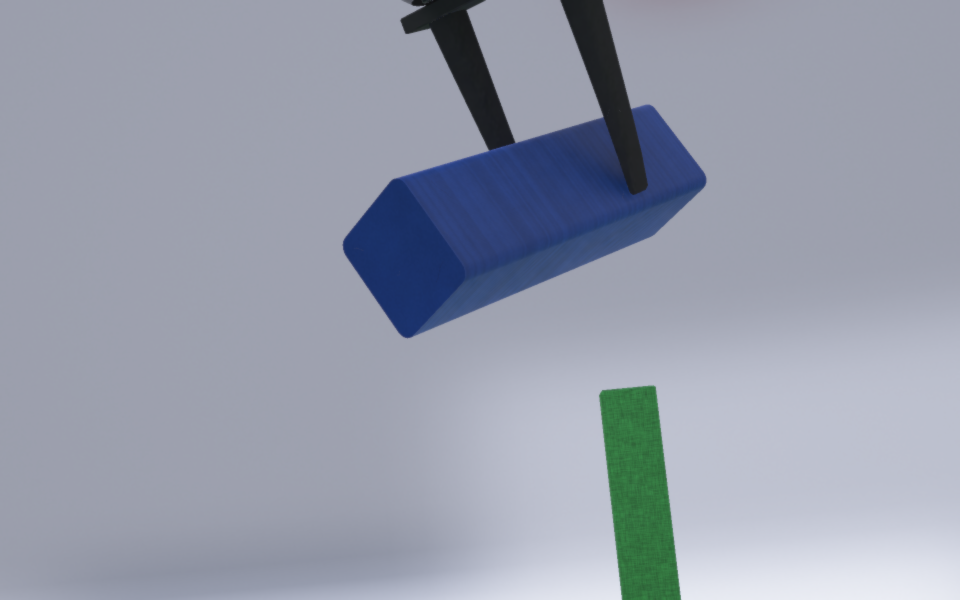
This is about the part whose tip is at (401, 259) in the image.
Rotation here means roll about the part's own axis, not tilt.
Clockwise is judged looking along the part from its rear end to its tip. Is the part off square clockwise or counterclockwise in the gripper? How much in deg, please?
clockwise, 22°

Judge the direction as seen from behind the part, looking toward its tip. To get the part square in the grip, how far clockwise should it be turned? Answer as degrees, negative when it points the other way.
-22
